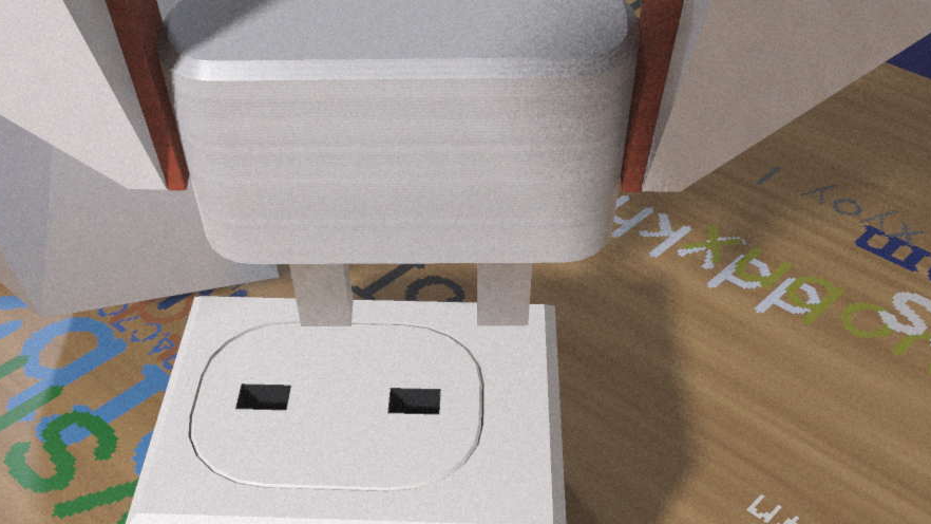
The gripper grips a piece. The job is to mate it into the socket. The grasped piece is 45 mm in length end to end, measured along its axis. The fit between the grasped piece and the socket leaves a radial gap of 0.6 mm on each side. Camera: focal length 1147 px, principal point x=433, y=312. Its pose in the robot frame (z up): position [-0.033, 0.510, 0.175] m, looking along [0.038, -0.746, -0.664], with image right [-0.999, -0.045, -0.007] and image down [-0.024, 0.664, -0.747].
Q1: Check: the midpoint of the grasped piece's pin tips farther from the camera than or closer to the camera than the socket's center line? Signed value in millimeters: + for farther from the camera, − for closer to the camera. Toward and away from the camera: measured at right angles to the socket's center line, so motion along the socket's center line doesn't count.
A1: -9.3
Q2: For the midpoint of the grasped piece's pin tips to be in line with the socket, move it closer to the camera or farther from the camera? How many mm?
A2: 9.3 mm farther
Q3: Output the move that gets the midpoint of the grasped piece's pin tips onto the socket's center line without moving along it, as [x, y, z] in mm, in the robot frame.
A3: [11.9, -7.9, 0.0]
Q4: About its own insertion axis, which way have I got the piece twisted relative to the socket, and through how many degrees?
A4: Counterclockwise, through 2 degrees.
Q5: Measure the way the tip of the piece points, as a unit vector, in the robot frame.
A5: [-0.01, -0.17, -0.98]
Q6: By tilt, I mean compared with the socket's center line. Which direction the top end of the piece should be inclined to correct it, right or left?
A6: It should be inclined to the right.
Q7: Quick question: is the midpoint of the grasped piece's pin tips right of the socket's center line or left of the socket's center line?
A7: Right
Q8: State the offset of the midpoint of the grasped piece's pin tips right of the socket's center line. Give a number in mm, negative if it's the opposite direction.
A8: 10.8
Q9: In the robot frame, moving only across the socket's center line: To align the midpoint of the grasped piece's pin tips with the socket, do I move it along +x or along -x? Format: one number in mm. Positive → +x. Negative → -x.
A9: 11.9
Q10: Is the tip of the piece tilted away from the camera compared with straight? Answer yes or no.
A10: yes
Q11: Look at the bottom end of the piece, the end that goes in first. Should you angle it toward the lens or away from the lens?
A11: toward
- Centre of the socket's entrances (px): x=338, y=399
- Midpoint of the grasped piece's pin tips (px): x=414, y=315
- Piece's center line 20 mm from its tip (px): x=408, y=205
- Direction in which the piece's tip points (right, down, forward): [0.02, 0.62, 0.78]
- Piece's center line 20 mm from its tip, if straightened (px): x=411, y=185
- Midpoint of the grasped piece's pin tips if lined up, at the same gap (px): x=327, y=273
